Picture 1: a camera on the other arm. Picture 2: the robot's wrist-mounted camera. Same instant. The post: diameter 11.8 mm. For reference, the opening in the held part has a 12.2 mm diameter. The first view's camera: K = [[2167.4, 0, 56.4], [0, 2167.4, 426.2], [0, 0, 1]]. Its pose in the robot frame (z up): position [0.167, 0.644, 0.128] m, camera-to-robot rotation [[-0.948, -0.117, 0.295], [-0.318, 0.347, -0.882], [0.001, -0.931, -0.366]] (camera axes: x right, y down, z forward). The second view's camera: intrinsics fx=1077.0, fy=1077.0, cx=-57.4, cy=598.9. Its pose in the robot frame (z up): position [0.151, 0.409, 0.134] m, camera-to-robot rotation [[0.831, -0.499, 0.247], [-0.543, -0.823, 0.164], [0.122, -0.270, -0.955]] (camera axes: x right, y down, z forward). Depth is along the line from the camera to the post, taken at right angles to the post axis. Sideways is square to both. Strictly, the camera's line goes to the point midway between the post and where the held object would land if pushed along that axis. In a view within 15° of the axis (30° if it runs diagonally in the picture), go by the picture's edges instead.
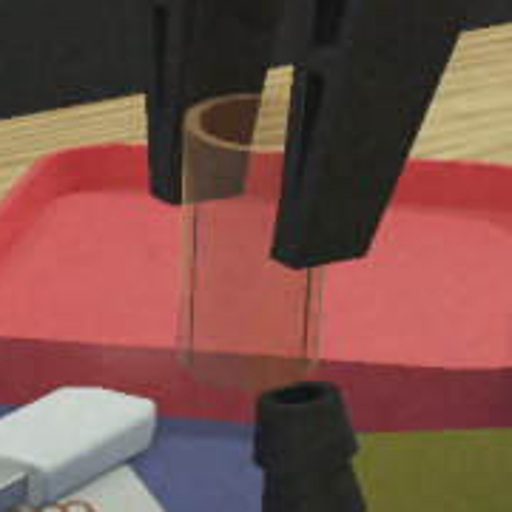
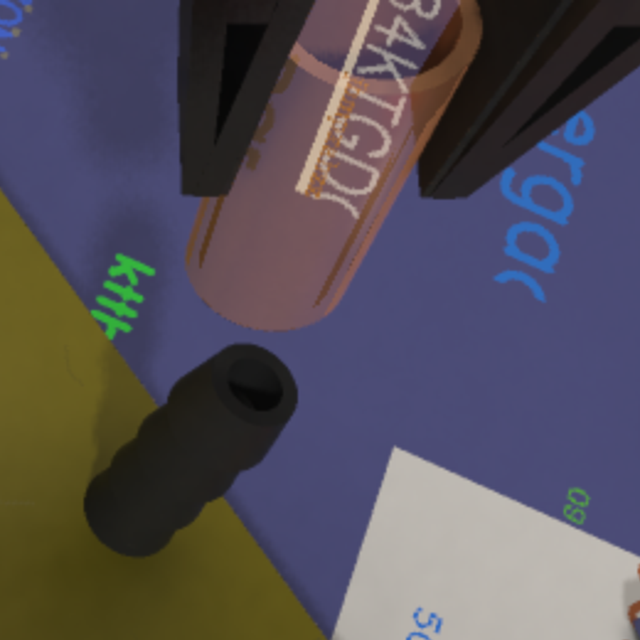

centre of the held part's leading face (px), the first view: (247, 358)

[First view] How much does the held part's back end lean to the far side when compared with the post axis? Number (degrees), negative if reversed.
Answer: -11.8

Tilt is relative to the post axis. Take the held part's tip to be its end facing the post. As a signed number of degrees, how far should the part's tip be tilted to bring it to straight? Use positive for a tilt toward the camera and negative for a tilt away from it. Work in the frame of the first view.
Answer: +11.8°
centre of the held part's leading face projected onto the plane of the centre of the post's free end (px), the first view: (255, 420)
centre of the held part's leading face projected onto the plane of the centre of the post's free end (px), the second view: (227, 310)
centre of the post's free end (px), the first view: (297, 394)
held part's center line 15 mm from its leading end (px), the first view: (253, 228)
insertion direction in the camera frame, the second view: [-0.26, 0.35, 0.90]
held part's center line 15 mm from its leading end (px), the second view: (318, 141)
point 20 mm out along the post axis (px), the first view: (274, 217)
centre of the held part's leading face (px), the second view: (265, 265)

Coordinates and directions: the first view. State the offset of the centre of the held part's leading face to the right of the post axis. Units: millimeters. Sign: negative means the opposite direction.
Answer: -4.8

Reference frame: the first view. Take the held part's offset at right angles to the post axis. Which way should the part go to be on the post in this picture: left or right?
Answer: right

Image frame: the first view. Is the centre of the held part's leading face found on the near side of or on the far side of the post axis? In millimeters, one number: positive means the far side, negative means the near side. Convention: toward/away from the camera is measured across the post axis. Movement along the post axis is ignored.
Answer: -6.8

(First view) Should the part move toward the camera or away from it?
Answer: away
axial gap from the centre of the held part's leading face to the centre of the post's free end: 7.0 mm
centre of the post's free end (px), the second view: (255, 384)

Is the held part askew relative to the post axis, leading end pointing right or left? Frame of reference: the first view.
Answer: left

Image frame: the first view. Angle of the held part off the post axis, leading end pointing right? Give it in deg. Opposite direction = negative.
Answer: -9.7
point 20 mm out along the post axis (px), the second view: (387, 249)

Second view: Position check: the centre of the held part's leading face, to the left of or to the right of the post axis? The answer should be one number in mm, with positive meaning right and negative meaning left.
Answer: -6.7

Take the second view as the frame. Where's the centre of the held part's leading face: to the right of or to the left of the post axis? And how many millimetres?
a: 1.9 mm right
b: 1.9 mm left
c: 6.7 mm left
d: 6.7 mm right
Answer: c
